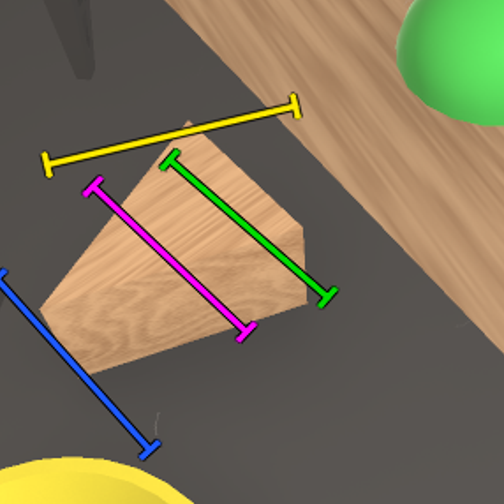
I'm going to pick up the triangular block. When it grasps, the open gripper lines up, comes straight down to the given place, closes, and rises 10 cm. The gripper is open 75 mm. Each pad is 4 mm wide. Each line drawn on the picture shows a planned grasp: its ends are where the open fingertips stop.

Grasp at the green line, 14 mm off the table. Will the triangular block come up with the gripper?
Yes
